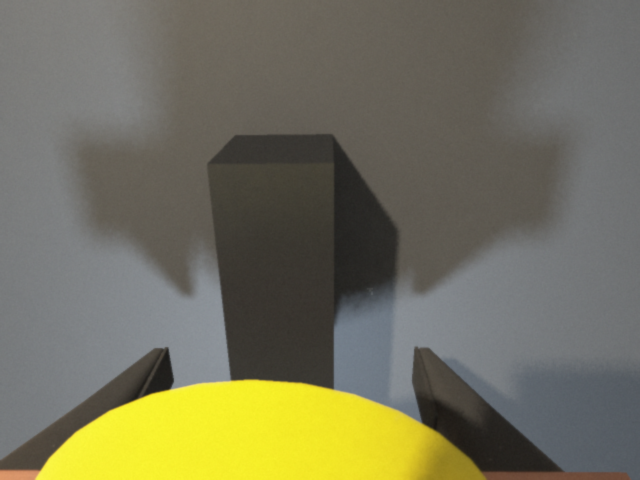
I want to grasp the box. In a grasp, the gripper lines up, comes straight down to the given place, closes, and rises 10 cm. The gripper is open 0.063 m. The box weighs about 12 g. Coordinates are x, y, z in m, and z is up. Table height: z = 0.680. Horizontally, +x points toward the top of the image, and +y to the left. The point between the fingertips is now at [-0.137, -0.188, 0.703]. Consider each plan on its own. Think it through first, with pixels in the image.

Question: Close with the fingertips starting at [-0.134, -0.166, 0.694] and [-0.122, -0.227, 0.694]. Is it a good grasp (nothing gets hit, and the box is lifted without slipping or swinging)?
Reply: Open fingertips: [213, 334] and [441, 298]
Their height above the table: 0.014 m
Way in: clear.
The fingers overlap it by 0.017 m from their tips.
Width at the pads: 0.024 m
Once gripped, the pads press on it head-on.
Weight: about 12 g
Center of mass: [283, 268], 0.018 m horizontally from the middle of where it's gripped
The pads can hold that.
Answer: Yes.

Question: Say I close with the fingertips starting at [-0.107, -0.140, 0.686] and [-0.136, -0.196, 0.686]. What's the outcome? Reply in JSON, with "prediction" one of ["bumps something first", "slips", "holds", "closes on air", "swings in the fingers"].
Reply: Open fingertips: [114, 232] and [322, 324]
Their height above the table: 0.006 m
Way in: a finger hits the box at [333, 365].
Answer: {"prediction": "bumps something first"}

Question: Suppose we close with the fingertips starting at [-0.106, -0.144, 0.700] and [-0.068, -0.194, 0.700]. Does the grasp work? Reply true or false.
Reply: Open fingertips: [108, 252] and [315, 86]
Their height above the table: 0.020 m
Way in: clear.
The fingers overlap it by 0.010 m from their tips.
They meet a corner or a slope.
That's too steep for friction to hold.
Answer: false

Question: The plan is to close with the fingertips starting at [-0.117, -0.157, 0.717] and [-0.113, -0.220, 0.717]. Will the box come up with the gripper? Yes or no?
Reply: Open fingertips: [144, 332] and [436, 319]
Their height above the table: 0.037 m
Way in: clear.
Between the pads: nothing. They close 0.006 m short of it.
Answer: No

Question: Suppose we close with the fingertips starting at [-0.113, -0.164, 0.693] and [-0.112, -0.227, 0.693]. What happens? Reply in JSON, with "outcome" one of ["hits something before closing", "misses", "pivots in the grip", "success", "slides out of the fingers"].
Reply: Open fingertips: [200, 266] and [443, 262]
Their height above the table: 0.013 m
Way in: clear.
The fingers overlap it by 0.017 m from their tips.
Width at the pads: 0.024 m
Once gripped, the pads press on it head-on.
Weight: about 12 g
Center of mass: [283, 268], 0.001 m horizontally from the middle of where it's gripped
The pads can hold that.
Answer: {"outcome": "success"}

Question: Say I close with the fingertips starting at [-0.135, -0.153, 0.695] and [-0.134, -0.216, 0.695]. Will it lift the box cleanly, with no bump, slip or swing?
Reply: Open fingertips: [168, 337] and [397, 337]
Their height above the table: 0.015 m
Way in: clear.
The fingers overlap it by 0.016 m from their tips.
Width at the pads: 0.025 m
Once gripped, the pads press on it head-on.
Weight: about 12 g
Center of mass: [283, 268], 0.022 m horizontally from the middle of where it's gripped
The pads can hold that.
Answer: Yes

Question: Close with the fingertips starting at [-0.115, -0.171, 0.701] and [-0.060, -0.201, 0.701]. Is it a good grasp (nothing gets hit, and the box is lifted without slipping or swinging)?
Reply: Open fingertips: [220, 286] and [349, 42]
Their height above the table: 0.021 m
Way in: a finger hits the box at [232, 318].
Answer: No

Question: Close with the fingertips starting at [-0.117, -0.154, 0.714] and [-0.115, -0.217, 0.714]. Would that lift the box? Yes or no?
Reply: Open fingertips: [133, 322] and [418, 318]
Their height above the table: 0.034 m
Way in: clear.
Between the pads: nothing. They close 0.004 m short of it.
Answer: No
